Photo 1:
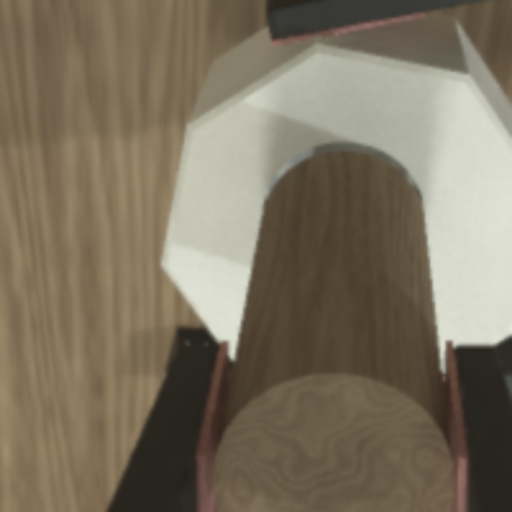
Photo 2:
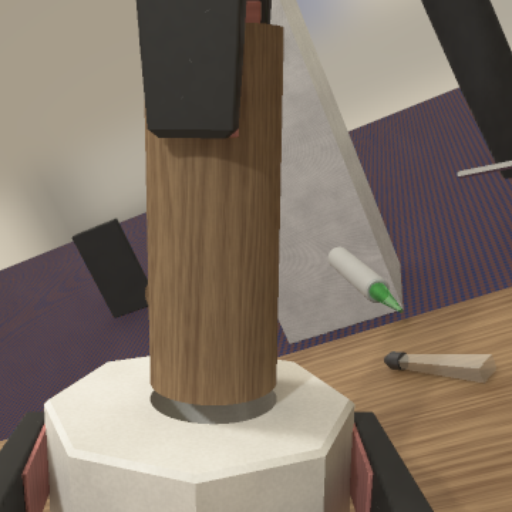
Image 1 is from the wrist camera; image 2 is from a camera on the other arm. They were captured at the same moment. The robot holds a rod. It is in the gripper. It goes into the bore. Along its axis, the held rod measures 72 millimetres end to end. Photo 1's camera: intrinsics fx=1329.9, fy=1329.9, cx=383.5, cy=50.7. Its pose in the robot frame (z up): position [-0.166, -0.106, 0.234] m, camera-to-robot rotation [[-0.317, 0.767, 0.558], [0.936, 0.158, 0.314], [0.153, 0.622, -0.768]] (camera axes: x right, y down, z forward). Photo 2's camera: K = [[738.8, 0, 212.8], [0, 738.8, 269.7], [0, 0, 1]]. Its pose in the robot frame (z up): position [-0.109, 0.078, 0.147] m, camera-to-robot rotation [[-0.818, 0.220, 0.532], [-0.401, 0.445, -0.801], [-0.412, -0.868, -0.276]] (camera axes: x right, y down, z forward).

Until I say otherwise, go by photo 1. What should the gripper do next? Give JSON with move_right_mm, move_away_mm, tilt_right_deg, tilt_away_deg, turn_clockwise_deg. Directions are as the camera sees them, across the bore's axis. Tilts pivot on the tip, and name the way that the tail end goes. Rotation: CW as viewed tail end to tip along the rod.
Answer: {"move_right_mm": 0.0, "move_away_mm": 0.0, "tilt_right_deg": 0, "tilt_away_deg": 0, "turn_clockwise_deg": 0}
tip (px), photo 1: (343, 228)
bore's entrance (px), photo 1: (343, 218)
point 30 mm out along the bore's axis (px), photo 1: (340, 298)
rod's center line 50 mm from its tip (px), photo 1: (337, 382)
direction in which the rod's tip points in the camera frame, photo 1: [-0.01, -0.27, 0.96]
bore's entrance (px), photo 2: (213, 396)
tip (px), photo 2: (213, 379)
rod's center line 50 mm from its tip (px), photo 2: (213, 144)
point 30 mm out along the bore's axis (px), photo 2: (213, 261)
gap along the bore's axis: 4 mm
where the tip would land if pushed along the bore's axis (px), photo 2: (213, 396)
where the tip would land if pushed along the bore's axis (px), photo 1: (343, 218)
